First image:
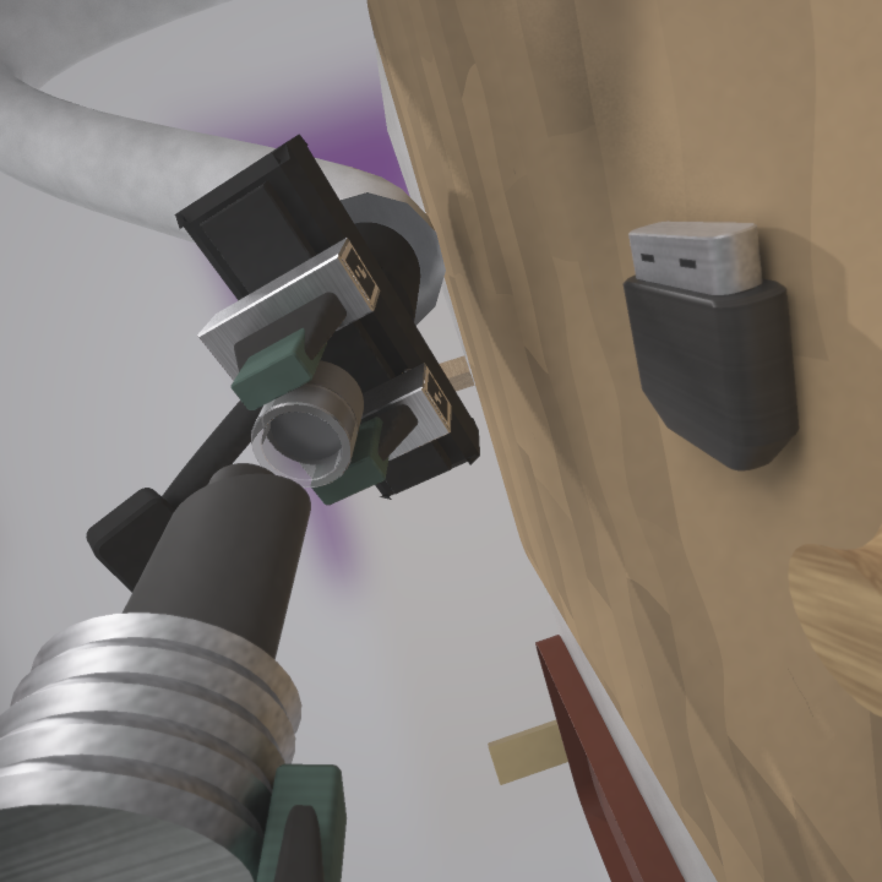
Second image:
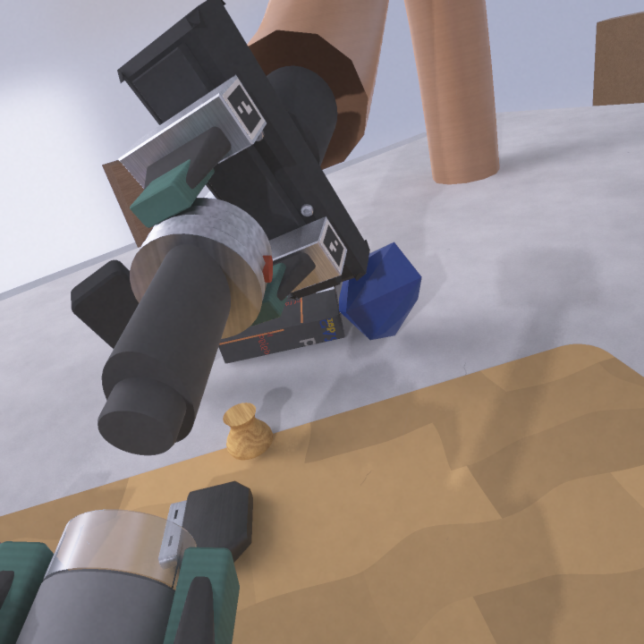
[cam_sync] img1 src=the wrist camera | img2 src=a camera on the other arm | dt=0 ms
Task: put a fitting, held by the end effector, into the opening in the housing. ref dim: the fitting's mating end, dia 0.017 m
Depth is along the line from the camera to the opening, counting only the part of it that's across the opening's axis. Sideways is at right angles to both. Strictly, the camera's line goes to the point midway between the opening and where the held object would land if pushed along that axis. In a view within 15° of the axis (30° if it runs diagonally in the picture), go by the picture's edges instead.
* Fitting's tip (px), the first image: [249, 493]
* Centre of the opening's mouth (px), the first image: [301, 447]
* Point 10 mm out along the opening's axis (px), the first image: [292, 470]
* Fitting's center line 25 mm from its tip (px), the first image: [217, 576]
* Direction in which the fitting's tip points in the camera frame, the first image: [-0.02, -0.55, 0.84]
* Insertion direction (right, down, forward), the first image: [0.02, -0.53, 0.85]
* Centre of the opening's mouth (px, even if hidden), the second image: [133, 538]
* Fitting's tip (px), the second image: [135, 434]
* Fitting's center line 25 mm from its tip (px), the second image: [170, 353]
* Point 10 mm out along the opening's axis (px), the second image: [148, 490]
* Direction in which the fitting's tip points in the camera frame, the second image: [-0.06, 0.65, -0.75]
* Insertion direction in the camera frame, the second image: [-0.02, 0.67, -0.74]
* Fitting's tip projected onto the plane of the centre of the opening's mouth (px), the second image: [102, 523]
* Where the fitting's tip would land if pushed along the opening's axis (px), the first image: [271, 444]
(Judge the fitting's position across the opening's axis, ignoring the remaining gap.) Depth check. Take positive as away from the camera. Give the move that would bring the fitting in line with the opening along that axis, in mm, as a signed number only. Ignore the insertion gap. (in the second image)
+4
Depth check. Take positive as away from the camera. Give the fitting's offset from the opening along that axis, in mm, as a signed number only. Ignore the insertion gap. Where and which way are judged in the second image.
-4
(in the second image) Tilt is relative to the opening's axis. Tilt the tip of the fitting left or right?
Right
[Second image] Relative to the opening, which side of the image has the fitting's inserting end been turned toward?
Left
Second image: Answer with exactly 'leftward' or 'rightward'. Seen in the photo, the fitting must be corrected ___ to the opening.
rightward
